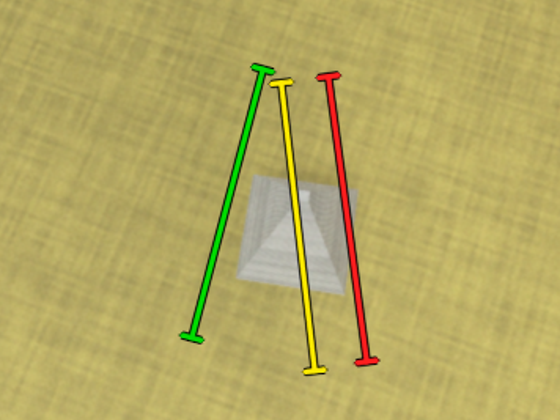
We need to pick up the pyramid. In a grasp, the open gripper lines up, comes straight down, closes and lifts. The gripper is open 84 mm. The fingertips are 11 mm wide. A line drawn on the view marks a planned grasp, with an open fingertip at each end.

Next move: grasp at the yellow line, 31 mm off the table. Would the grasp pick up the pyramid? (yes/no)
yes
